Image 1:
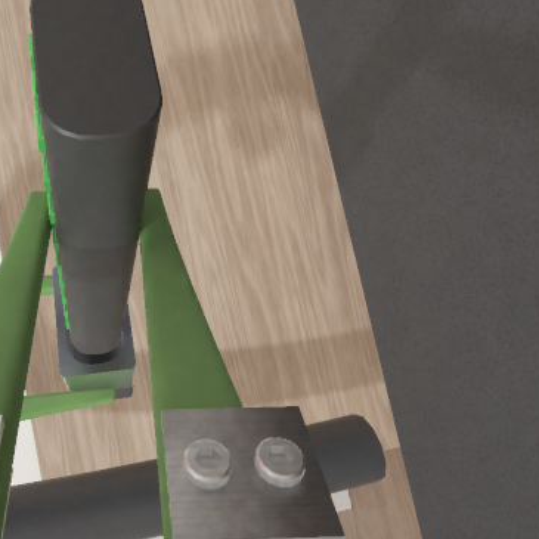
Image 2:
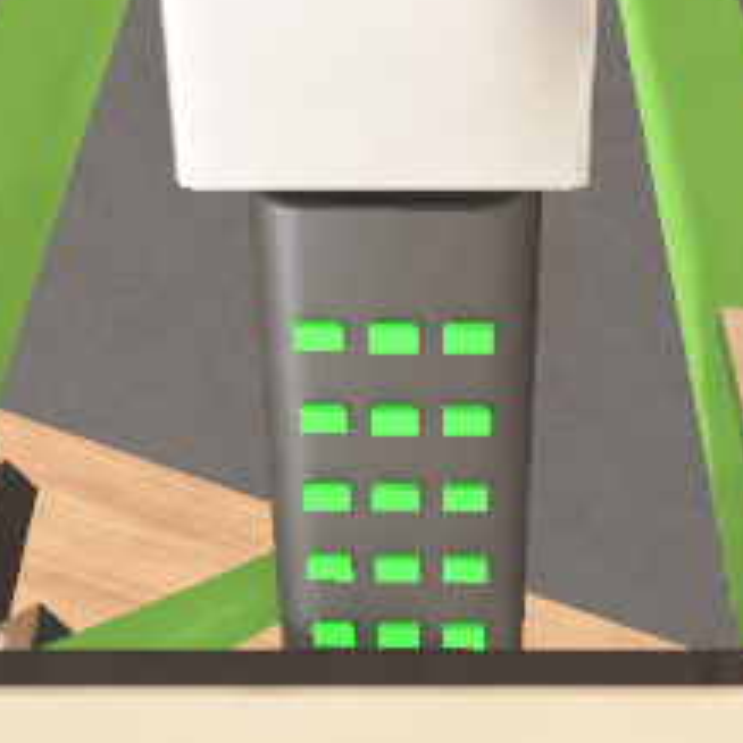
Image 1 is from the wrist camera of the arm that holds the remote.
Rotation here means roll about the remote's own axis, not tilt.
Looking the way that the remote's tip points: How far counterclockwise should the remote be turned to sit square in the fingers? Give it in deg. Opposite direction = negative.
-6
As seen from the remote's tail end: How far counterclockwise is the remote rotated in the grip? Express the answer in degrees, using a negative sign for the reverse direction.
6
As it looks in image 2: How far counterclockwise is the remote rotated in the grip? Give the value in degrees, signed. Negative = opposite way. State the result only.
-6
